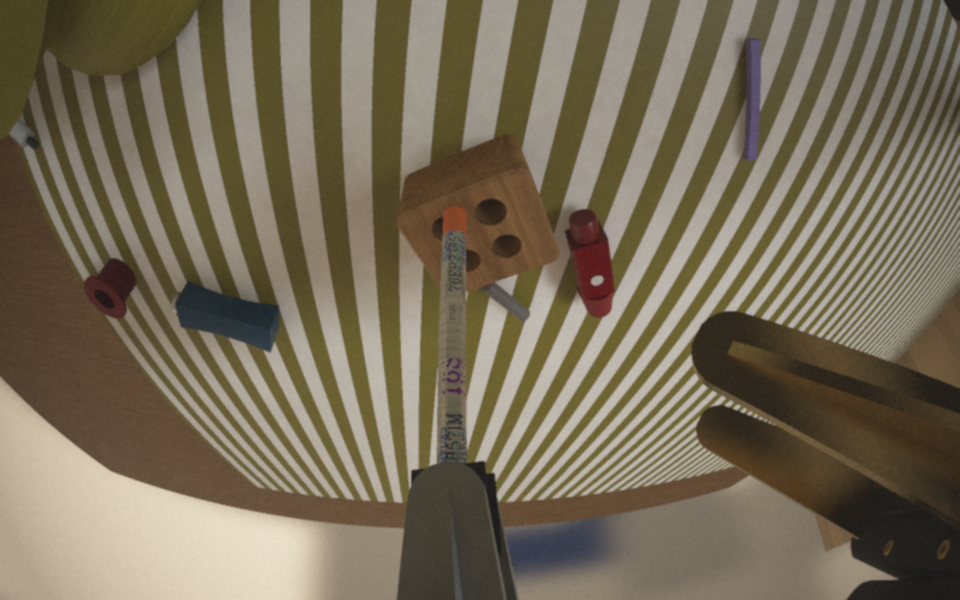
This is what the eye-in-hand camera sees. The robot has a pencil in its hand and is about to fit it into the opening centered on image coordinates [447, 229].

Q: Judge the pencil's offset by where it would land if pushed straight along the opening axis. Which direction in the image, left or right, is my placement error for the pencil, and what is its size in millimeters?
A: Right, 3 mm
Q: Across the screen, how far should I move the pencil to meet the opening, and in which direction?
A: 3 mm to the left
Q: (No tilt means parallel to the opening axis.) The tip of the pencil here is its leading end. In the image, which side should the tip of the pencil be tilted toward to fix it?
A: Left
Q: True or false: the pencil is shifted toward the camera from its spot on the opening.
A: True
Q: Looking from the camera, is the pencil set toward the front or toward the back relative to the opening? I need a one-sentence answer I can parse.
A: It is set toward the front.
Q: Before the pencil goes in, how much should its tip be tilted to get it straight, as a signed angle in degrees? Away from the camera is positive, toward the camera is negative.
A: +15°
